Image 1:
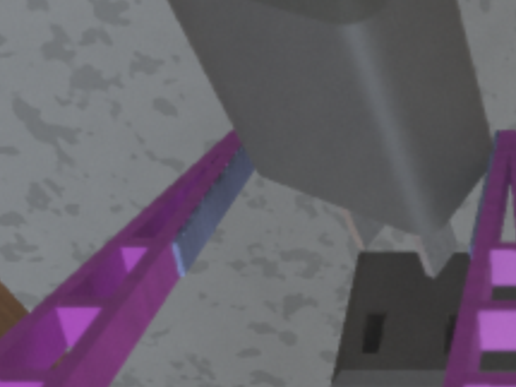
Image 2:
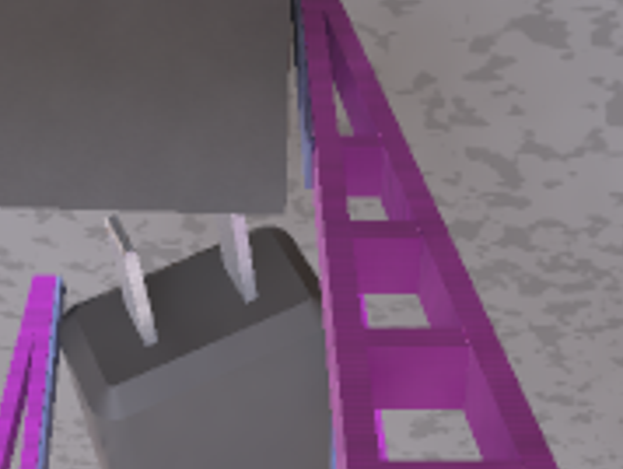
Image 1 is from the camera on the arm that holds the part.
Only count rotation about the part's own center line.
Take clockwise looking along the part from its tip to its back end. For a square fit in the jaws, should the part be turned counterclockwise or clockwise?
Clockwise
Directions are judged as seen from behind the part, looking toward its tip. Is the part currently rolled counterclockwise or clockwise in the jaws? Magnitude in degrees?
27° clockwise
